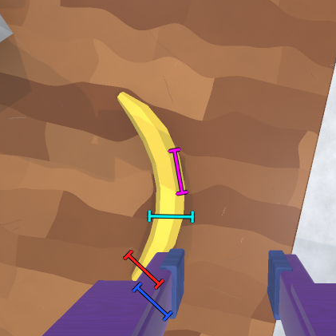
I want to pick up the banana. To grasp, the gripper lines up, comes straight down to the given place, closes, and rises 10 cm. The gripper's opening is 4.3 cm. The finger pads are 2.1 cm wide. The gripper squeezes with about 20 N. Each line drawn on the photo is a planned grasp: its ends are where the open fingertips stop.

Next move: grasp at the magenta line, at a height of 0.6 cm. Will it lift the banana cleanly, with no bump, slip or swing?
No
